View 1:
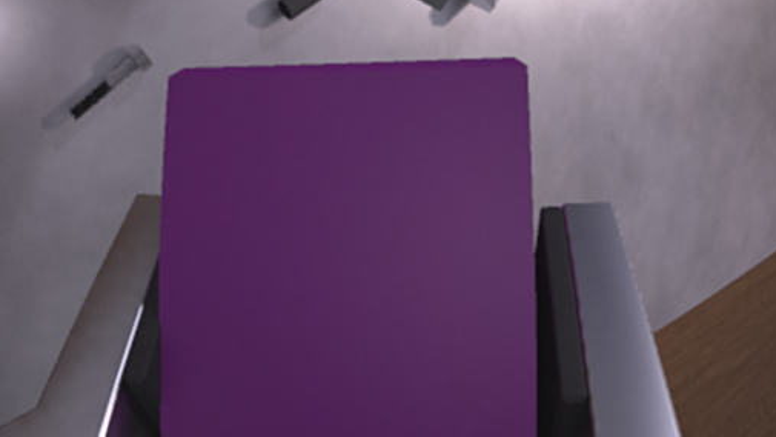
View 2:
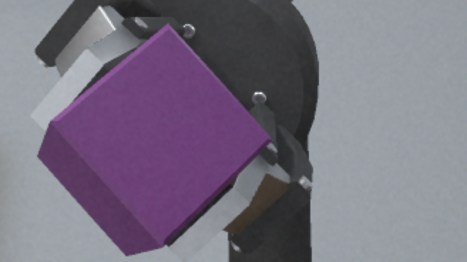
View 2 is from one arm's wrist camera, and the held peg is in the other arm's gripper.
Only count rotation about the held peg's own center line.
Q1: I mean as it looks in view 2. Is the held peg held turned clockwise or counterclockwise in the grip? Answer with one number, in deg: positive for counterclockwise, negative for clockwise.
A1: -4

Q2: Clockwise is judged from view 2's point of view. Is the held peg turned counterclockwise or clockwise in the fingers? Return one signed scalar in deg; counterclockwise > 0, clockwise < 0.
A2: -4
